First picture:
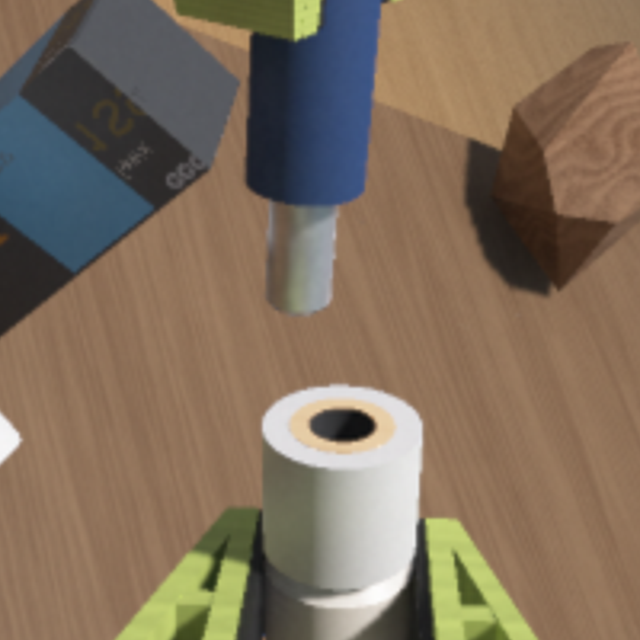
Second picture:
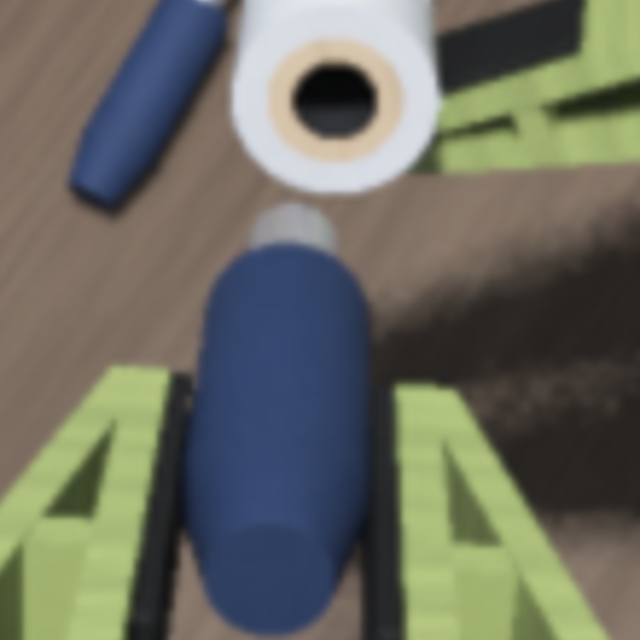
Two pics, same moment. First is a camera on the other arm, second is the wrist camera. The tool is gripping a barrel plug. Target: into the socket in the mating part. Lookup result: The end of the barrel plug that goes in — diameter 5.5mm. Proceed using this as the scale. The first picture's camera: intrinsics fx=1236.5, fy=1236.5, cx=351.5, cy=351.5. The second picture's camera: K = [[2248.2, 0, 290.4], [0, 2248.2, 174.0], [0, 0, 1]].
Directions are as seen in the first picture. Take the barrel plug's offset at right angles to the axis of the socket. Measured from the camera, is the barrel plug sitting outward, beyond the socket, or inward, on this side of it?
Outward

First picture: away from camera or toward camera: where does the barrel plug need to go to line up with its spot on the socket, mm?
toward camera, 5 mm

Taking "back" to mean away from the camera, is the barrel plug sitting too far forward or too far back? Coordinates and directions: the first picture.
too far back

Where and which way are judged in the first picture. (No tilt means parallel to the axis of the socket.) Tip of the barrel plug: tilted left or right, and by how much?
Left by 3.0°

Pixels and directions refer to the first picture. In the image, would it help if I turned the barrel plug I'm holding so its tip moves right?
Yes

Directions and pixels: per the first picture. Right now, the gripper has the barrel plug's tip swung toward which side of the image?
Left

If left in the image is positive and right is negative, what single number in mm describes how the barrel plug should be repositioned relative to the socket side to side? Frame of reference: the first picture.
-4 mm

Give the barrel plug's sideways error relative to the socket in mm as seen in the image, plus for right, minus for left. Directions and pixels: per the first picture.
-4 mm
